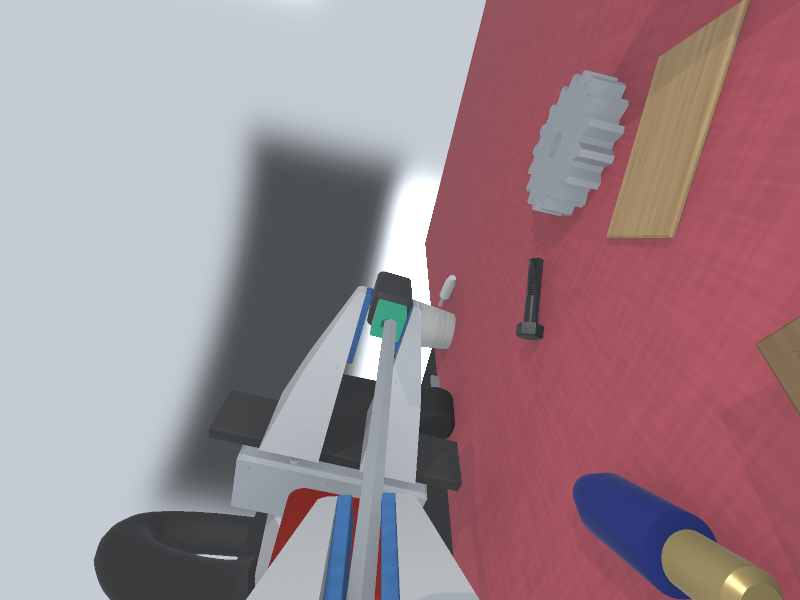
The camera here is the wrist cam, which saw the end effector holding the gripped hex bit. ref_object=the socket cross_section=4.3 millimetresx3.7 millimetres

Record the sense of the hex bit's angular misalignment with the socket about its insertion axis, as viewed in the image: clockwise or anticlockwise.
anticlockwise
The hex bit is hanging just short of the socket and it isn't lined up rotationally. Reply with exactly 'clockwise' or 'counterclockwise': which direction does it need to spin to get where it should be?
clockwise
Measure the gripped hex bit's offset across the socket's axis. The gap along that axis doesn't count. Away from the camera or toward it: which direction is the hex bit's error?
Toward the camera.
